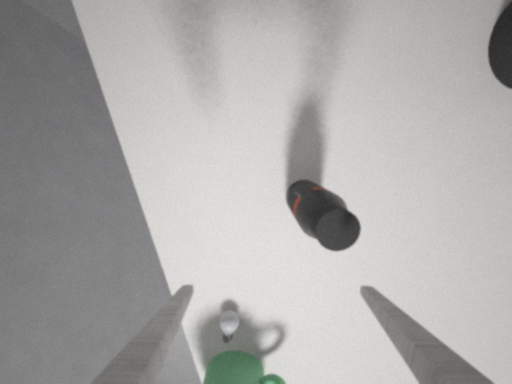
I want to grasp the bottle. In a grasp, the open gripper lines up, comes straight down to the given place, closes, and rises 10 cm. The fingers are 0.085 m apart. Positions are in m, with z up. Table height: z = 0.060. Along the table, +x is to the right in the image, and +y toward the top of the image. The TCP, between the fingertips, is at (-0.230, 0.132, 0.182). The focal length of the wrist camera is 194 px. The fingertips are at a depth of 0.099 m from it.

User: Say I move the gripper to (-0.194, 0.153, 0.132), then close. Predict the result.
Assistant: It's held firmly, and lifts cleanly.

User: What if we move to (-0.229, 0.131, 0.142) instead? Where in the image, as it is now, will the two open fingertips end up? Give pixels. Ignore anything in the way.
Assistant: (212, 251) and (331, 252)

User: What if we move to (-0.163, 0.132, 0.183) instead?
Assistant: (325, 290) and (494, 291)
